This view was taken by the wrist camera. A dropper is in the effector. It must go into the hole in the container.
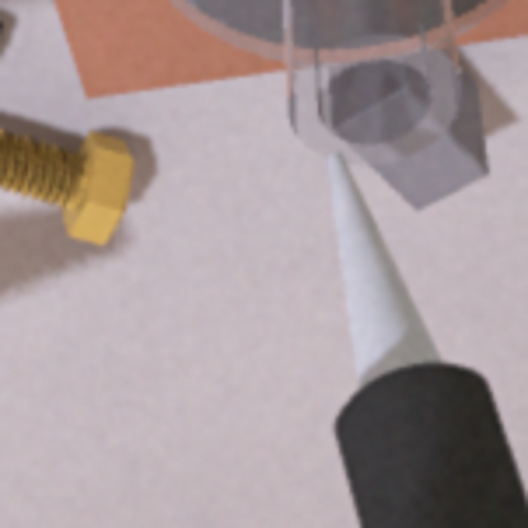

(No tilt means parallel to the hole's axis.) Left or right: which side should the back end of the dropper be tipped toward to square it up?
Left

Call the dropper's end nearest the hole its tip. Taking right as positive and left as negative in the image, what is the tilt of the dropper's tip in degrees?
-10°

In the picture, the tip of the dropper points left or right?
left

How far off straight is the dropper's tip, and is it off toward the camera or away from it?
3°, toward the camera

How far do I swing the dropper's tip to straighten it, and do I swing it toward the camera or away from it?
3°, away from the camera

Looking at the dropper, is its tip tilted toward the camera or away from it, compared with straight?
toward

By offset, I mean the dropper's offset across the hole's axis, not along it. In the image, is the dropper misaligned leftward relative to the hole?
Yes

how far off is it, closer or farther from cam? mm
closer, 0.8 mm
